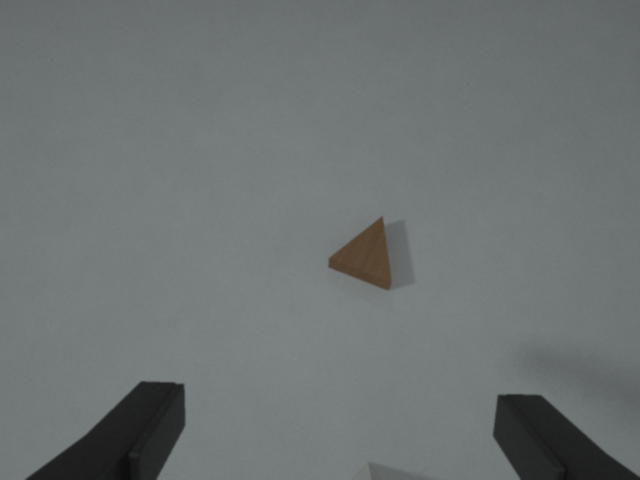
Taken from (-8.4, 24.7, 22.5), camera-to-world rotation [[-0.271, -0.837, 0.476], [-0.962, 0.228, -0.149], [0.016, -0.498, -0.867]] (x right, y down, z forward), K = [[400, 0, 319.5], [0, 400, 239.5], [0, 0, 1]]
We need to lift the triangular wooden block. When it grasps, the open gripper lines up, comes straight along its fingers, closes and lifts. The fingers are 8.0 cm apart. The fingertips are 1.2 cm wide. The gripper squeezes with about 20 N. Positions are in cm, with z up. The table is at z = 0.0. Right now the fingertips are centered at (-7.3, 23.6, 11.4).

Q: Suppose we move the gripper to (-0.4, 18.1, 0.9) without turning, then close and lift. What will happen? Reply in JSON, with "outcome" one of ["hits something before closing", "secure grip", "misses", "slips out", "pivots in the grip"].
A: {"outcome": "slips out"}
